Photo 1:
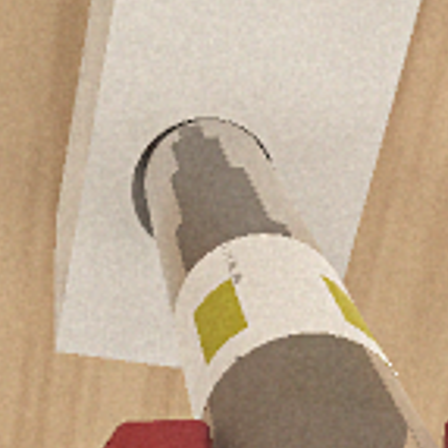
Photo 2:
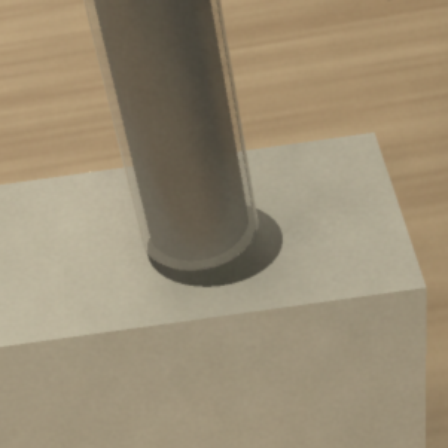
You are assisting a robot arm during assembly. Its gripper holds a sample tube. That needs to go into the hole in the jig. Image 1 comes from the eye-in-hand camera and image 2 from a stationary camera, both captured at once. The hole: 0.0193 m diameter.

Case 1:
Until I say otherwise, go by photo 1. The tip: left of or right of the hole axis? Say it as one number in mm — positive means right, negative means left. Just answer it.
0.7

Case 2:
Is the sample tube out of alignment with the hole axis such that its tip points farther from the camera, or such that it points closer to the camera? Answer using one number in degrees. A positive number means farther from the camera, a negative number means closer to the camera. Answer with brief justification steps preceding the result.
If it were straight, the sample tube would be seen about 20° from end-on
It's seen about 17° from end-on
Its rear end leans 20 - 17 = 3° closer to the camera, so its tip points farther from the camera
Answer: 3

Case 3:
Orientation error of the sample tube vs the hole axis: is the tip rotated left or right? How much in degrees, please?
Left, 1°

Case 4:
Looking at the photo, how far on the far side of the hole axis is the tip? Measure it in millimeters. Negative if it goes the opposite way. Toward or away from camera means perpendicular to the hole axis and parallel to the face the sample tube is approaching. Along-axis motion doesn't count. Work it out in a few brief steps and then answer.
Photo 1: tip at (206,180), hole at (203,189)
Photo 2: tip at (201,236), hole at (214,243)
Let g be the gap along the axis, d the offset away from photo 1's camera, and s the offset to the right in photo 1
s ≈ 0.7 mm
In photo 1 it looks -0.9 mm out along the axis: 0.36 g + 0.93 d - 0.01 s = -0.9
In photo 2 it looks 1.2 mm out along the axis: 0.8 g + 0.3 d + 0.53 s = 1.2
Solving: g = 1.6 mm, d = -1.6 mm
Answer: -1.6
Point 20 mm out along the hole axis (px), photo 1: (221,246)
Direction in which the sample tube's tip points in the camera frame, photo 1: [-0.07, -0.40, 0.92]
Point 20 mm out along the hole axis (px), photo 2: (199,122)
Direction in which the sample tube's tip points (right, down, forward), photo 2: [0.17, 0.71, 0.68]
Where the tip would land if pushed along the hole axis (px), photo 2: (202,245)
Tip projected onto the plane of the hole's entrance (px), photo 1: (205,176)
